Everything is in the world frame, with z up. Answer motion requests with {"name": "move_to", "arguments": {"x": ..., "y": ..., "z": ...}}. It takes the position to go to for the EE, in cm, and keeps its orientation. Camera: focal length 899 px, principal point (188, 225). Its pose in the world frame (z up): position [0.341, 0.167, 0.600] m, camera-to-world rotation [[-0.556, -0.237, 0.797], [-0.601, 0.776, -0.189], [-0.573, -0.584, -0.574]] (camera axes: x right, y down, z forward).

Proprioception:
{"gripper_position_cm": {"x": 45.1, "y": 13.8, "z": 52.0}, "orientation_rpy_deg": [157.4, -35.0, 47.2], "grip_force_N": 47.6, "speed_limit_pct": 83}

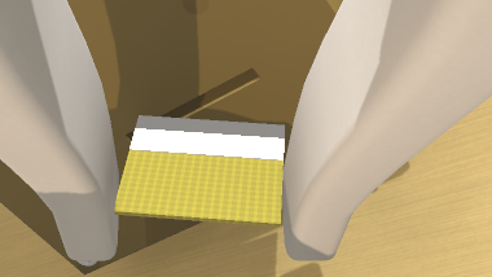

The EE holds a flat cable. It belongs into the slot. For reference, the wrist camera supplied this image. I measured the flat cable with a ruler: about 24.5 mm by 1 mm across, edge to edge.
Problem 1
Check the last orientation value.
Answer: [157.4, -35.0, 47.2]
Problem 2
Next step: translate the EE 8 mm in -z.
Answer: {"name": "move_to", "arguments": {"x": 45.1, "y": 13.8, "z": 51.2}}
